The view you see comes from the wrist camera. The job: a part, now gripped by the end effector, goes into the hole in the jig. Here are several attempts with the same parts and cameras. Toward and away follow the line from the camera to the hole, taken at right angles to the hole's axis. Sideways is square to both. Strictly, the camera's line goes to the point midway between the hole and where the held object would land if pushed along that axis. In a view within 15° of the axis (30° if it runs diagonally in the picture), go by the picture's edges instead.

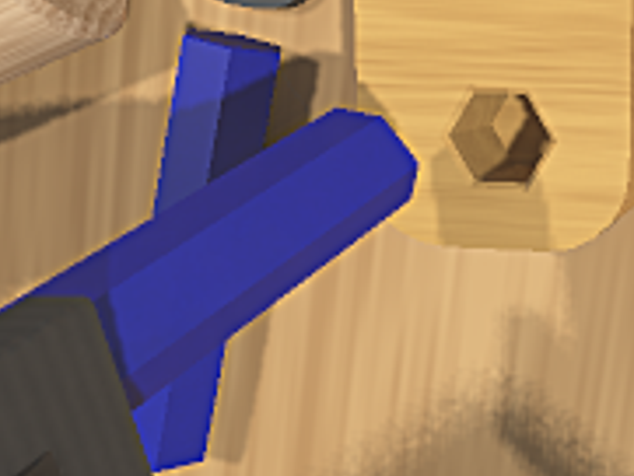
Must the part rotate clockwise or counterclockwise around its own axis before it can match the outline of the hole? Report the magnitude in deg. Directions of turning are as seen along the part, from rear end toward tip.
0 degrees

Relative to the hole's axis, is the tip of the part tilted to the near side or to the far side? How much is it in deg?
Near side, 28 degrees
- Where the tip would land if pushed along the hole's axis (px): (431, 138)

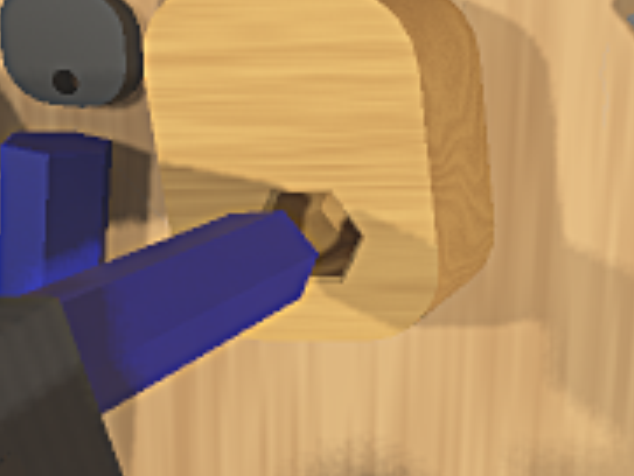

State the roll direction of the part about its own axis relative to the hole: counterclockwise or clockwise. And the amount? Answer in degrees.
Counterclockwise, 4 degrees

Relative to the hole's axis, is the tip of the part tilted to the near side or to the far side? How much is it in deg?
0 degrees
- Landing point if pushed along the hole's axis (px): (307, 236)

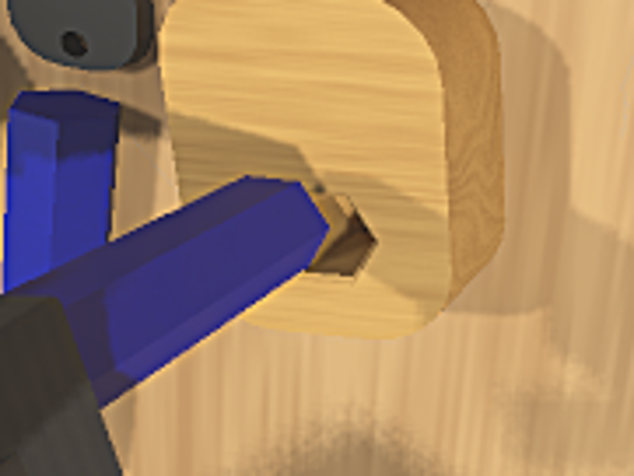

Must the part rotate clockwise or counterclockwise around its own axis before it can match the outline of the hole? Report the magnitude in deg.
0 degrees

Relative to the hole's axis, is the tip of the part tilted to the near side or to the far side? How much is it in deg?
Near side, 2 degrees
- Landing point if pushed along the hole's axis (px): (317, 197)

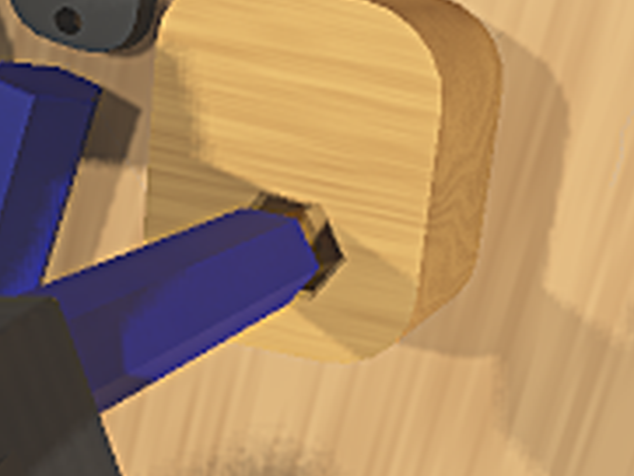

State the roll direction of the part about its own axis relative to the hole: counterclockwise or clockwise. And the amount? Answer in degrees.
0 degrees

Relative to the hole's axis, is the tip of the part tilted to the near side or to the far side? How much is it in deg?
Far side, 1 degree
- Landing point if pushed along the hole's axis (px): (286, 246)

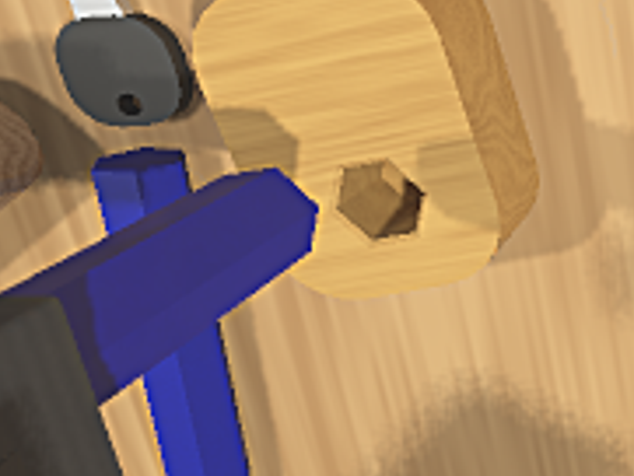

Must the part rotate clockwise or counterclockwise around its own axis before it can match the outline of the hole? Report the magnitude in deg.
Counterclockwise, 1 degree

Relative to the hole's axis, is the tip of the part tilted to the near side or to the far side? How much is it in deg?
Near side, 3 degrees
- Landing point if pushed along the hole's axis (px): (361, 153)
